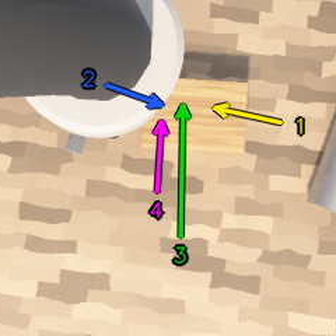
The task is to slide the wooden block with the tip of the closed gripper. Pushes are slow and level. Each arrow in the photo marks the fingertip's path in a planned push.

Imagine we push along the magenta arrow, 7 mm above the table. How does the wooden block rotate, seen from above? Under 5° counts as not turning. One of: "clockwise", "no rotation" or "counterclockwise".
clockwise
